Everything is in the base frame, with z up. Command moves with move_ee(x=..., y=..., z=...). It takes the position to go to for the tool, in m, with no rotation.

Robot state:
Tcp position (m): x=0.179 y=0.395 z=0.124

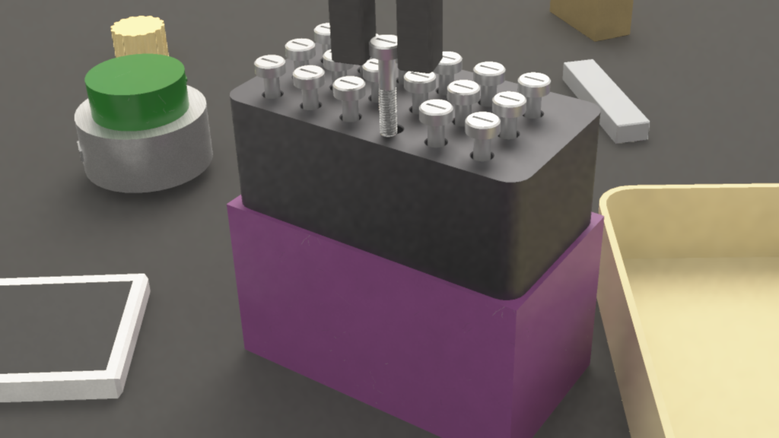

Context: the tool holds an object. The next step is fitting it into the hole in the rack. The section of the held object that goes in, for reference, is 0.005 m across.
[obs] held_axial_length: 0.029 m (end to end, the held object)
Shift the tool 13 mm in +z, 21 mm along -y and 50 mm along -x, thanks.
move_ee(x=0.129, y=0.374, z=0.137)
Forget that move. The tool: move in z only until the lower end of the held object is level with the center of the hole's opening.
move_ee(x=0.179, y=0.395, z=0.124)
